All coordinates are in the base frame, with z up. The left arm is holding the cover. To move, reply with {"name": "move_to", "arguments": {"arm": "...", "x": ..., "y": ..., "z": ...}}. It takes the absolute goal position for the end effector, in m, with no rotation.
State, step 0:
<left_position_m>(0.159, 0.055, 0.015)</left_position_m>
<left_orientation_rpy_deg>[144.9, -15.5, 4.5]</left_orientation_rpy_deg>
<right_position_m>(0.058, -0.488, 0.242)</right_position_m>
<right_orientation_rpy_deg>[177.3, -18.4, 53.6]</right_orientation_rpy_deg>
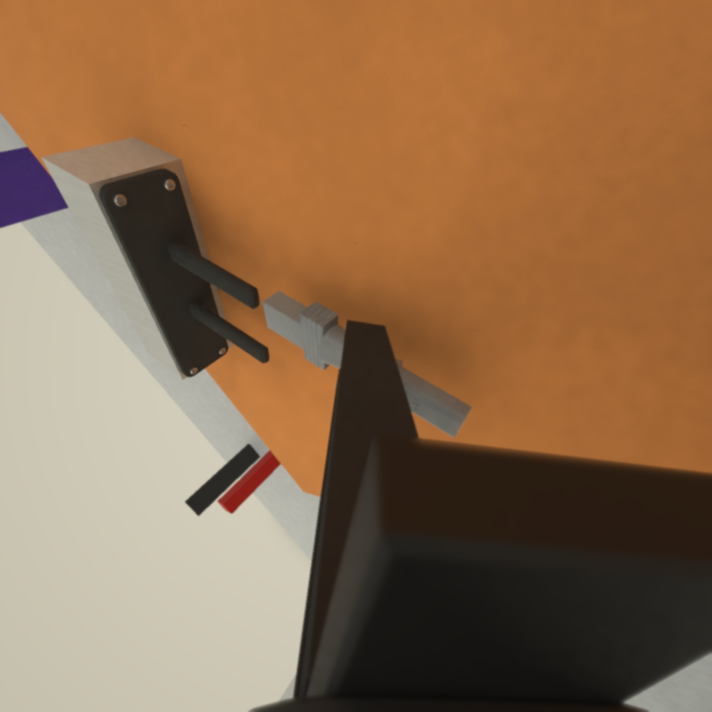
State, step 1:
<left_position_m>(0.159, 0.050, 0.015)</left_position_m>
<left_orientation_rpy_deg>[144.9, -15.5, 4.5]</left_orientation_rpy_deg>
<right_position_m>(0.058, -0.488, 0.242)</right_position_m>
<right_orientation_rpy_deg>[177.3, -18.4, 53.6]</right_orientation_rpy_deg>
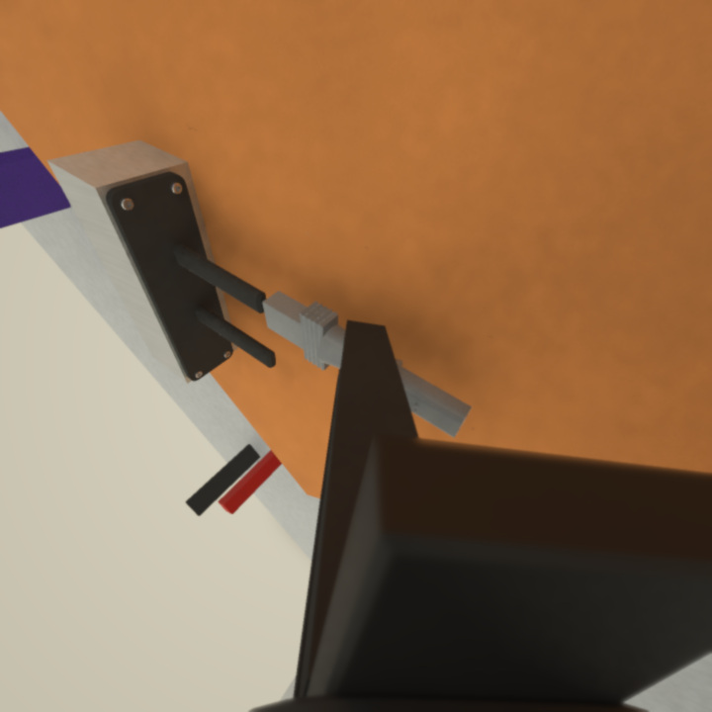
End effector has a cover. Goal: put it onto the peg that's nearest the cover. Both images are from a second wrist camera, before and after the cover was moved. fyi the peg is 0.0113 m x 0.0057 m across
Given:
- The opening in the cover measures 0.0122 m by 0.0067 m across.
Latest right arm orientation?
[177.3, -18.4, 53.6]
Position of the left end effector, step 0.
(0.159, 0.055, 0.015)
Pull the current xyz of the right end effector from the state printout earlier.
(0.058, -0.488, 0.242)
